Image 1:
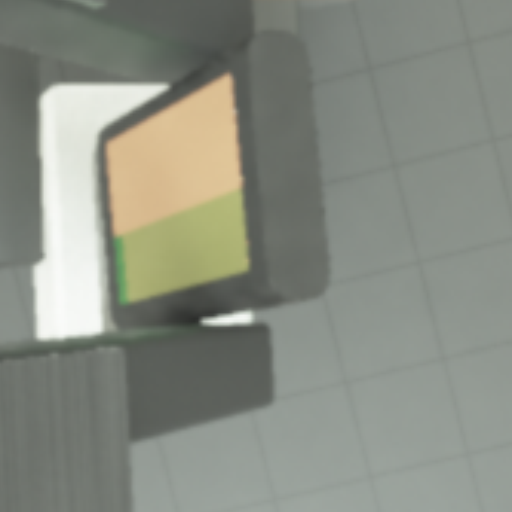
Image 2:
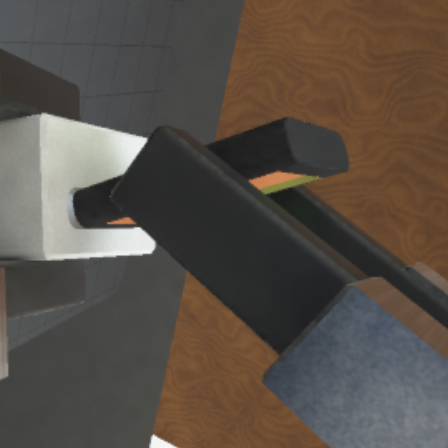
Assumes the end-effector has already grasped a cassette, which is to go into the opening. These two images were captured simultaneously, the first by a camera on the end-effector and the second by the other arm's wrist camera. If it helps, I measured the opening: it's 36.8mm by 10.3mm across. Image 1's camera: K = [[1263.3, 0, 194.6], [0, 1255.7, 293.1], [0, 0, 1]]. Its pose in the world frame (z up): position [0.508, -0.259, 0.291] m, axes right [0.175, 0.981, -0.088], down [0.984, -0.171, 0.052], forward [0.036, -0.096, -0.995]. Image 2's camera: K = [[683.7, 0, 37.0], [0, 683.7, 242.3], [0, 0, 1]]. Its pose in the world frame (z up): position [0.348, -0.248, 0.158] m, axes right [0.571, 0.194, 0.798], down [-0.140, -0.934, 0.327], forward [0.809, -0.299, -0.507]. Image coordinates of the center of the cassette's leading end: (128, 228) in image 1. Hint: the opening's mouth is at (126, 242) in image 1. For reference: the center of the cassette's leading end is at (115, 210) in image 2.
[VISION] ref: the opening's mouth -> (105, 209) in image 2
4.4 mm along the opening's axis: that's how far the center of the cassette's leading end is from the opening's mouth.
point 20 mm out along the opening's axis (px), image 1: (154, 236)
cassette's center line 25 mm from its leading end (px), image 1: (195, 201)
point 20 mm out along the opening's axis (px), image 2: (176, 204)
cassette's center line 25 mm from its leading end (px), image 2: (202, 182)
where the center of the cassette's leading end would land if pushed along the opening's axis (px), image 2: (101, 211)
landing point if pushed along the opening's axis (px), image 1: (122, 229)

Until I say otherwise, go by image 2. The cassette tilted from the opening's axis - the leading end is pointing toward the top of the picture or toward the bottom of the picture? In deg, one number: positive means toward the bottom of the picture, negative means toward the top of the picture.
12

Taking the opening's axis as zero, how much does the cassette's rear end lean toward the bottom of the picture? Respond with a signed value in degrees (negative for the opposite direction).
-12

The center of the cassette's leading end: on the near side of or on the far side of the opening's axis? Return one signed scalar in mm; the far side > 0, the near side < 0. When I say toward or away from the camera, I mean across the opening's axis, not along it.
-2.3

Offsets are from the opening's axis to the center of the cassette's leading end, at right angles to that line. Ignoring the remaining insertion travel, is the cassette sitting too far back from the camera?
No.

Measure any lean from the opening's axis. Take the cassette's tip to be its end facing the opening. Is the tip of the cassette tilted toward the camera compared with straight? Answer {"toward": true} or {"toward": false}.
{"toward": false}

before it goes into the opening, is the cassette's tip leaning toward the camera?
no

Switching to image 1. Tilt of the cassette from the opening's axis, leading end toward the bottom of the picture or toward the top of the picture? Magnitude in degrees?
6° down

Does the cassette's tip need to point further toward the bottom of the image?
No

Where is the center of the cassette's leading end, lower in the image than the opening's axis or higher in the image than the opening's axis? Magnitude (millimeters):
2.3 mm higher

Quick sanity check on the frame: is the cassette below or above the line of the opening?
Above
